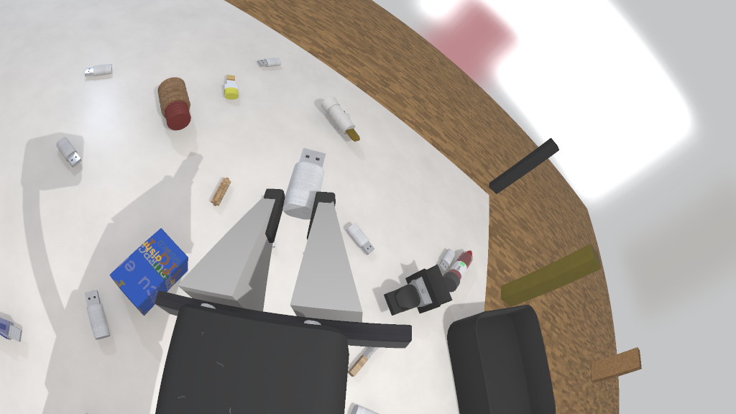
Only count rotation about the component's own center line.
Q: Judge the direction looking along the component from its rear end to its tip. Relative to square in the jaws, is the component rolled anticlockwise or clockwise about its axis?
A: clockwise

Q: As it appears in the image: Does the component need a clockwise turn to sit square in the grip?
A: no

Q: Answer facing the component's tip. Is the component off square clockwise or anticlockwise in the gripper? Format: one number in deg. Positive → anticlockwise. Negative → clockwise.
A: 16.1
